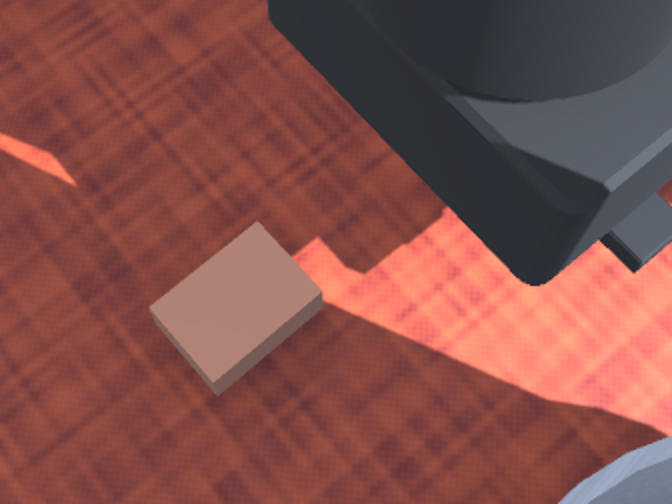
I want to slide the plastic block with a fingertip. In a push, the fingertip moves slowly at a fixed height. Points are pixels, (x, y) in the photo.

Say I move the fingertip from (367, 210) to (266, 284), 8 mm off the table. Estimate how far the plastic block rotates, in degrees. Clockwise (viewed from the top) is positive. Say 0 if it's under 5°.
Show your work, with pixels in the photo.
In the photo, it goes mostly left.
The center of mass is at (237, 307).
The push's line passes through the center of mass.
Pushing left, through the center of mass, slides it with almost no turn.
Answer: 0
